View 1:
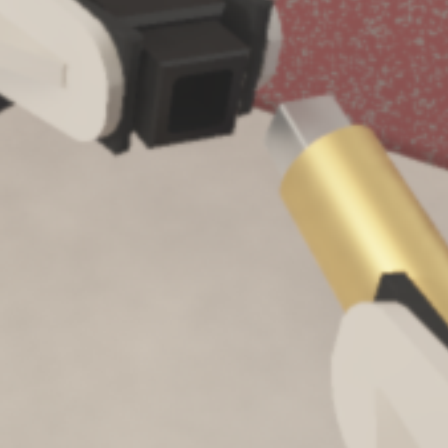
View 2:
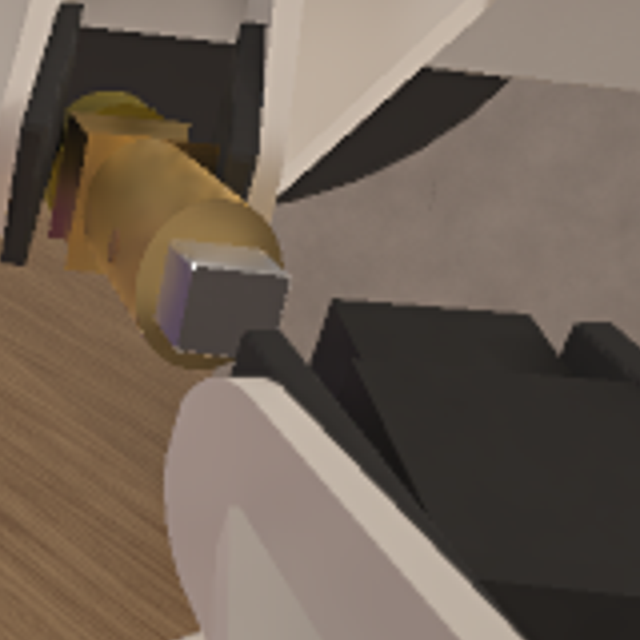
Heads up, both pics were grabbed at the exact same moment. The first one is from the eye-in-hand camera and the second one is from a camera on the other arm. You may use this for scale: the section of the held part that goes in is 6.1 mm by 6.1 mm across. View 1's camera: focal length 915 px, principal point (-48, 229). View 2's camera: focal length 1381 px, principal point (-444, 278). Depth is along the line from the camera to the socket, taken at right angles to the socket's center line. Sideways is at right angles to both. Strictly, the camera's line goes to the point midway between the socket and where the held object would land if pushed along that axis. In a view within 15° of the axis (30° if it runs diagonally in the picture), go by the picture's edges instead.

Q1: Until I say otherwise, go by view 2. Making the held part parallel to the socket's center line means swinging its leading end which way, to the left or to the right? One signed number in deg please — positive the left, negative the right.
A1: 8
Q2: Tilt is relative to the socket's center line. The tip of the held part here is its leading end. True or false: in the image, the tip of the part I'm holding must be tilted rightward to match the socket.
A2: False
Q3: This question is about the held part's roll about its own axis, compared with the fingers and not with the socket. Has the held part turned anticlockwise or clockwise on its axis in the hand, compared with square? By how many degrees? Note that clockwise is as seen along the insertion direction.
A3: Clockwise, 1 degree
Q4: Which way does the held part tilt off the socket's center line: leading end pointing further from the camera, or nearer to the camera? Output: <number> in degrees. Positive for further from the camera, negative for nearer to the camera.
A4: -16
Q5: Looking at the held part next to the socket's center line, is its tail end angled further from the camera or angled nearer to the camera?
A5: Further
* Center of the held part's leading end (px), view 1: (296, 118)
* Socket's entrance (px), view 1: (199, 101)
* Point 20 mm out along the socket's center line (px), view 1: (304, 206)
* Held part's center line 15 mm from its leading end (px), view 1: (366, 233)
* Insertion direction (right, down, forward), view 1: [-0.26, -0.57, 0.77]
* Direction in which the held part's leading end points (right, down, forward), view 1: [-0.23, -0.79, 0.56]
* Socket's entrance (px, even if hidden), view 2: (399, 374)
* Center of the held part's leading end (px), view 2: (232, 314)
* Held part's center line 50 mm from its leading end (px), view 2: (108, 171)
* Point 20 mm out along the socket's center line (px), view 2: (312, 209)
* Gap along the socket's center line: 6 mm
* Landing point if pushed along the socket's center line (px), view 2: (252, 365)
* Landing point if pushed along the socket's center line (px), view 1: (267, 93)
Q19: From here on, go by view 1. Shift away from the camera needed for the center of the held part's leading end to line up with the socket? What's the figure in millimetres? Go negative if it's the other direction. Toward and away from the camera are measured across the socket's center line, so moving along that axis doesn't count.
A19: -6
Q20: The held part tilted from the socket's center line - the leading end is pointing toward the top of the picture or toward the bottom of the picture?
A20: Up
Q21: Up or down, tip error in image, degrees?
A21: Up 14°
